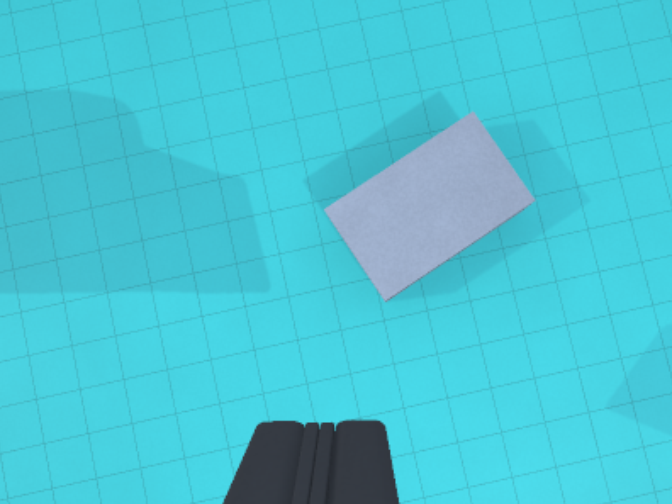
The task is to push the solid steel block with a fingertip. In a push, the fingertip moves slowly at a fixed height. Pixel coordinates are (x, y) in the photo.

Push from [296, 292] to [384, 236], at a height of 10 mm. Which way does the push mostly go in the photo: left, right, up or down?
right

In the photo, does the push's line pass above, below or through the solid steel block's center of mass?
Through it

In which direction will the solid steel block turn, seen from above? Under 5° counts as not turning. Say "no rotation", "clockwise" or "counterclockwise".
no rotation
